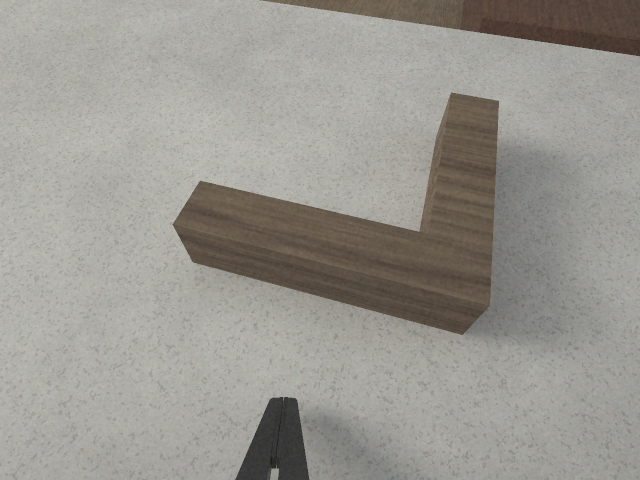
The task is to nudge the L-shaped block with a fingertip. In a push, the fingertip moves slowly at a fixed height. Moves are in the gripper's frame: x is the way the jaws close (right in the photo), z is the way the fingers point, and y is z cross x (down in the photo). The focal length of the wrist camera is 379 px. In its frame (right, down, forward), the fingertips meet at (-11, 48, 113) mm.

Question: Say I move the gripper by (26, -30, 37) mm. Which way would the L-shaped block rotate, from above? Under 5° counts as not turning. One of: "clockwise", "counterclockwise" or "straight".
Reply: straight

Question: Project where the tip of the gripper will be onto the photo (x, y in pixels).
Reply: (360, 264)

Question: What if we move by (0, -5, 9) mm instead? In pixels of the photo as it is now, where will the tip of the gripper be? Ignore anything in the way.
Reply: (286, 369)

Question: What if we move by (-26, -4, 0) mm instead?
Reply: (194, 390)

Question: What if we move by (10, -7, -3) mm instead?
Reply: (318, 387)

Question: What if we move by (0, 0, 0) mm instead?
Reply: (284, 402)
